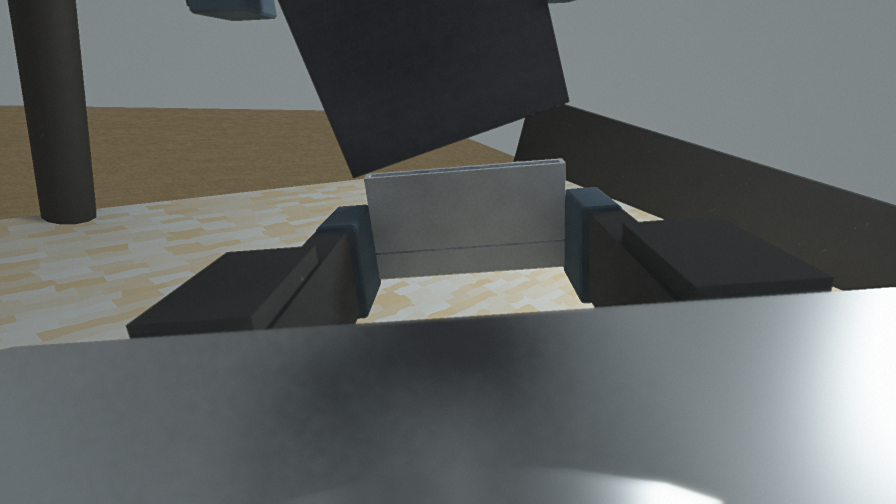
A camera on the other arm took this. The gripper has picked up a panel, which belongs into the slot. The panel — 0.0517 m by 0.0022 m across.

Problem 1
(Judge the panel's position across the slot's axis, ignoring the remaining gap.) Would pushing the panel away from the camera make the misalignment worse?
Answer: No
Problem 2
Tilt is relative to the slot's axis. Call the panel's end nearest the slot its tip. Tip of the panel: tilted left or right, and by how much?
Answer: Right by 13°
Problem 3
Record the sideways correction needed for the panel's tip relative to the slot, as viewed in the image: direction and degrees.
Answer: Left, 13°
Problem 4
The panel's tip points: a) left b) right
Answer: b
